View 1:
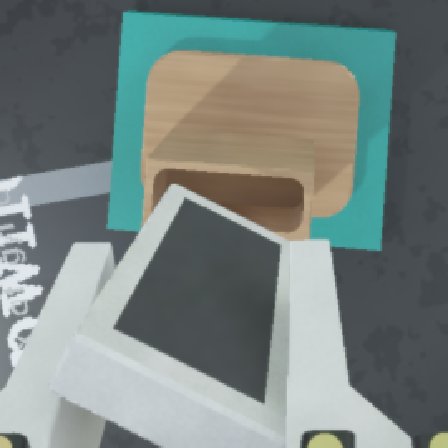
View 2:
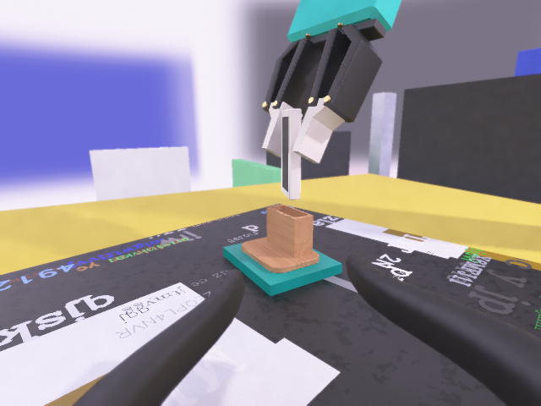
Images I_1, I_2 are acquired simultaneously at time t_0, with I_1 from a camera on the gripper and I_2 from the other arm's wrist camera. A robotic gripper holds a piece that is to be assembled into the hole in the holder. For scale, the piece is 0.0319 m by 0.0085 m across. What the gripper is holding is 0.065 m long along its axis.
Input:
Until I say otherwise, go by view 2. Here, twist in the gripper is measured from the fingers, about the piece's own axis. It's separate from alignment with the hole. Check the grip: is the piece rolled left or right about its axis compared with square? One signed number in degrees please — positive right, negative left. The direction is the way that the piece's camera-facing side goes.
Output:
-27

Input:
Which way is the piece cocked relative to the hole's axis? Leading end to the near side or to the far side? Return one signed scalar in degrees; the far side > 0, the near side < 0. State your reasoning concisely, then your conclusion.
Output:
If it were straight, the piece would be seen about 77° from end-on
It's seen about 77° from end-on
Its rear end leans 77 - 77 = 0°
So: 0

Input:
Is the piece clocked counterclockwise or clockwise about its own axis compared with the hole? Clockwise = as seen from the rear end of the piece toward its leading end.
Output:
clockwise

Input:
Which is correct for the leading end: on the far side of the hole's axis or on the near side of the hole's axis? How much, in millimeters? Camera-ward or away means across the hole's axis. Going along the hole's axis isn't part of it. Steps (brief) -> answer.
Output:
View 2: leading end at (290, 195), hole at (288, 210)
View 1: leading end at (227, 230), hole at (227, 200)
Let g be the gap along the axis, d the offset away from view 2's camera, and s the offset to the right in view 2
s ≈ 1.2 mm
In view 2 it looks 12.2 mm out along the axis: 0.96 g + 0.26 d = 12.2
In view 1 it looks 2.2 mm across the axis (right is positive): 0.95 d - 0.32 s = 2.2
Solving: g = 12.0 mm, d = 2.7 mm
So: 2.7 mm to the far side

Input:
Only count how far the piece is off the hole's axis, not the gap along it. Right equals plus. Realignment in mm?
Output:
-1.2 mm

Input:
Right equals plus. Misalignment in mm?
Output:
1.2 mm
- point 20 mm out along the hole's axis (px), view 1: (216, 231)
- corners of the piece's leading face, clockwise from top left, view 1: (173, 185), (295, 246), (281, 275), (159, 214)
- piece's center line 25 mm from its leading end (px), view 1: (211, 279)
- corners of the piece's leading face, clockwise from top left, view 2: (282, 191), (290, 191), (299, 199), (290, 200)
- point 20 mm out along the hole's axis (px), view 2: (288, 186)
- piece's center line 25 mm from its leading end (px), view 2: (290, 164)
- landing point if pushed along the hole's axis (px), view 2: (290, 209)
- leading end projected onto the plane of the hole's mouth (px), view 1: (233, 211)

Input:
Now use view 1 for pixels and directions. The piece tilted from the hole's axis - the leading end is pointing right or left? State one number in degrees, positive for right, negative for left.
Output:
0
